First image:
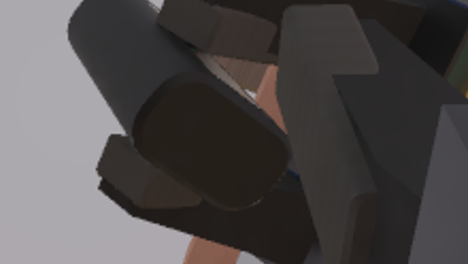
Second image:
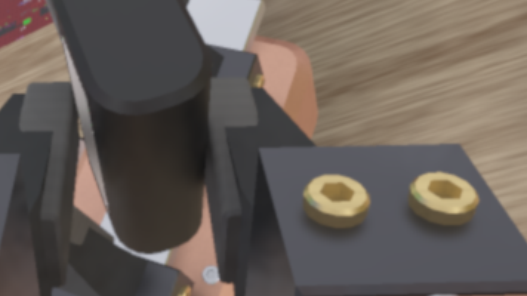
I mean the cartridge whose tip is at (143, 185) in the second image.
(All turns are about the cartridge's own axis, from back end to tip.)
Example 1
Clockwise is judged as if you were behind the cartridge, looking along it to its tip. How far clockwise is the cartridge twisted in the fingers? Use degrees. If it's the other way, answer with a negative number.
-18
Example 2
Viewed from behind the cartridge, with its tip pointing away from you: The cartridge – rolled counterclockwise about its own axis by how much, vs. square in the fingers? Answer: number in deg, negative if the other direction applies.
18
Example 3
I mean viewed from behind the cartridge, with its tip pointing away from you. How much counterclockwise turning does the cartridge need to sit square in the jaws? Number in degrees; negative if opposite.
-18
